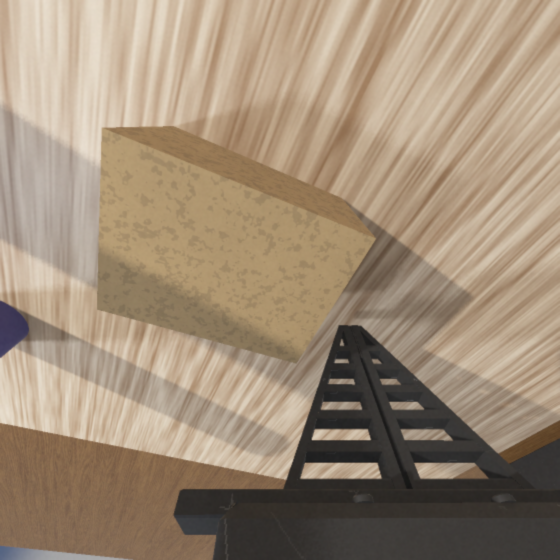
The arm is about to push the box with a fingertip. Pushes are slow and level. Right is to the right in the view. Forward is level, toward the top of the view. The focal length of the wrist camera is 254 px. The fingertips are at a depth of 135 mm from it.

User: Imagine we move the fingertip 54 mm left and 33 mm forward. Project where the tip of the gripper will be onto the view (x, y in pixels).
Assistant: [243, 275]

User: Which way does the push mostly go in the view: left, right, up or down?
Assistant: left

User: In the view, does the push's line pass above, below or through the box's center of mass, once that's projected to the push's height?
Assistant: Below it

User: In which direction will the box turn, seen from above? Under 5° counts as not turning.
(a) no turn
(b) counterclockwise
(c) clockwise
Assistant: c

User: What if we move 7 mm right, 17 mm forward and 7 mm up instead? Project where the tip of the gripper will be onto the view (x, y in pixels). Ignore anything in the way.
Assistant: [373, 312]

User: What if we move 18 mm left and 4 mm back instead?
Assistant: [314, 335]
